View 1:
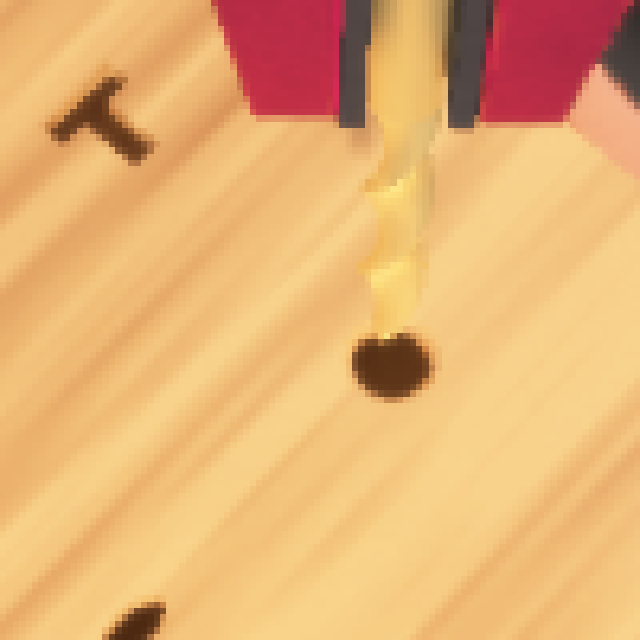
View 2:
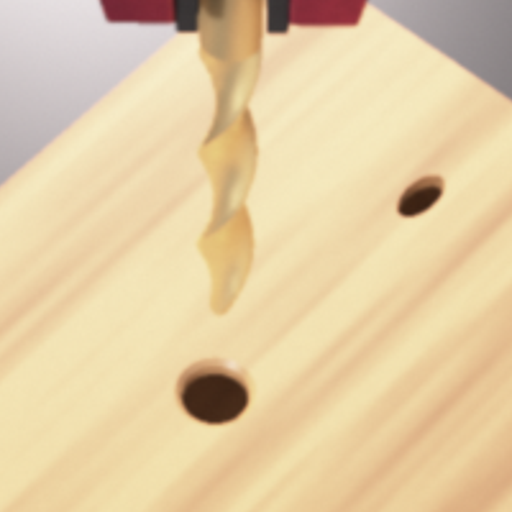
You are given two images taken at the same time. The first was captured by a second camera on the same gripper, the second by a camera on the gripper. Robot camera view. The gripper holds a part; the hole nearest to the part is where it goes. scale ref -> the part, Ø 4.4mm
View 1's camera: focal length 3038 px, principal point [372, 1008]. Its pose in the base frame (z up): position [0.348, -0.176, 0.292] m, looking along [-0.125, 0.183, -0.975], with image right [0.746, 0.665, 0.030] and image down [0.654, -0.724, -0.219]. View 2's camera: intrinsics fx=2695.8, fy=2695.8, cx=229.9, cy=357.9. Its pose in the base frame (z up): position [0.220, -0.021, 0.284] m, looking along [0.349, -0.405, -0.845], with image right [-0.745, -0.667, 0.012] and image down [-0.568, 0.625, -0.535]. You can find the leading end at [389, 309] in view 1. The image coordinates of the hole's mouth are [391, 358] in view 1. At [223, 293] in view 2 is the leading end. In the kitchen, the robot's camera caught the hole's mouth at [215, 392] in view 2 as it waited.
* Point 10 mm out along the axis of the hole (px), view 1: [396, 292]
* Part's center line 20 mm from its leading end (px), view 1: [399, 166]
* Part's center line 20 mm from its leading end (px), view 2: [228, 127]
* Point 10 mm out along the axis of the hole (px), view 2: [216, 323]
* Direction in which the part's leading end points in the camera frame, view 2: [-0.02, 0.56, 0.83]
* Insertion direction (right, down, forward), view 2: [-0.01, 0.53, 0.84]
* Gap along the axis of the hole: 11 mm
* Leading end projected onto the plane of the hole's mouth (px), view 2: [222, 372]
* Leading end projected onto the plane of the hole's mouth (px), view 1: [383, 383]

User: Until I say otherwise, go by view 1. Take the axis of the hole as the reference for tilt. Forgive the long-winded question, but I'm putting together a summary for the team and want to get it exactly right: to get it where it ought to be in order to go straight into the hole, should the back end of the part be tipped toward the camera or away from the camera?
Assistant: Away

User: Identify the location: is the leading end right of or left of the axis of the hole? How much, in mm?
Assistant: 0 mm

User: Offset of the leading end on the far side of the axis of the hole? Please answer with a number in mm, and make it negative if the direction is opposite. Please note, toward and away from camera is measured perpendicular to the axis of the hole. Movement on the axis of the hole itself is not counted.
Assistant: -2

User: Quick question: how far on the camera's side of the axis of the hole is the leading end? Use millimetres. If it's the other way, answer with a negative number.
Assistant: +2
